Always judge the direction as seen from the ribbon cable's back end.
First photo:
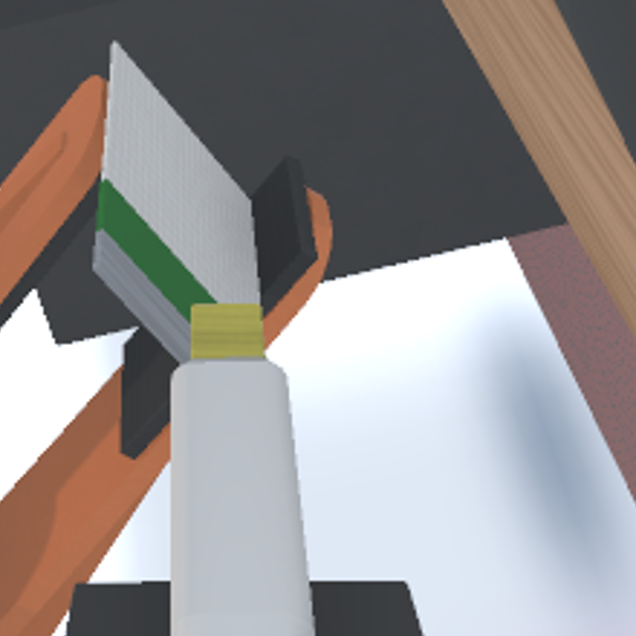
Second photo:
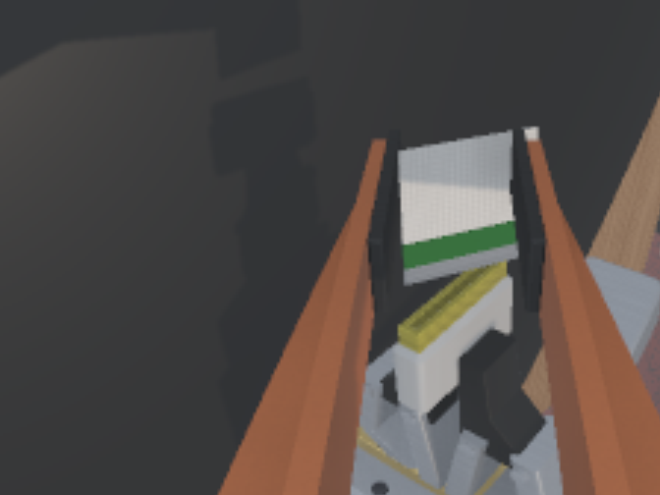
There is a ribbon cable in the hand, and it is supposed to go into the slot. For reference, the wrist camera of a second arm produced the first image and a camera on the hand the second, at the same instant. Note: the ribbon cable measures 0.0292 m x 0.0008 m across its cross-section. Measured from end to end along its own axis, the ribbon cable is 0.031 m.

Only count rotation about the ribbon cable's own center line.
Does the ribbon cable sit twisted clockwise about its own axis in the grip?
no
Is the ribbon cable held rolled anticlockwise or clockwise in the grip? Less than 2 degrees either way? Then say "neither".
anticlockwise
